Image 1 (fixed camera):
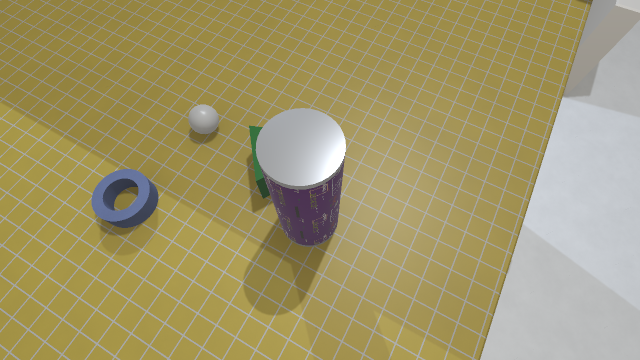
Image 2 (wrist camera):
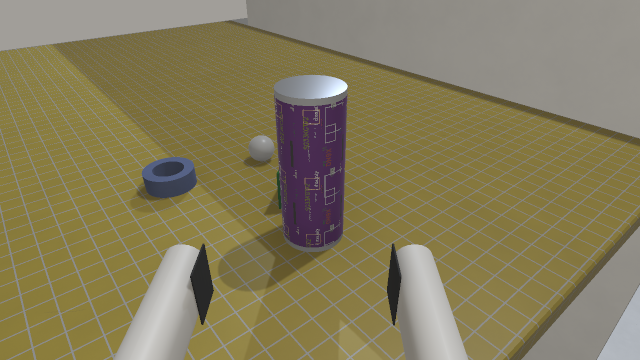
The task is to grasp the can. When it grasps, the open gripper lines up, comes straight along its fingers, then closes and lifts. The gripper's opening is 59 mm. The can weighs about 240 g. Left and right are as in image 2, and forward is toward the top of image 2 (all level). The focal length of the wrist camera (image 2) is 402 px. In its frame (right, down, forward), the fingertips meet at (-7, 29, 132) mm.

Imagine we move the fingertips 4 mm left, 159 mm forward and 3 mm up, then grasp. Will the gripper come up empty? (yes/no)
yes

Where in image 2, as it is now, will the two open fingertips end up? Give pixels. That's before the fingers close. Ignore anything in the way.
(259, 93) and (348, 93)

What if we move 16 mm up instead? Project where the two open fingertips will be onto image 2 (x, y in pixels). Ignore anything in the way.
(201, 228) and (393, 228)

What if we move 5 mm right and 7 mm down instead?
(227, 283) and (402, 283)

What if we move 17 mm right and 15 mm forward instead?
(265, 238) and (430, 238)

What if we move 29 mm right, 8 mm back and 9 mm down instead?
(298, 306) and (481, 306)

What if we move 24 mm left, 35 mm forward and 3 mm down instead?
(172, 212) and (317, 212)

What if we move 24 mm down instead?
(219, 317) and (383, 317)

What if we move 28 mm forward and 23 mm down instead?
(233, 260) and (374, 260)

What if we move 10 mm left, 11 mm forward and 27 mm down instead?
(200, 299) and (352, 299)
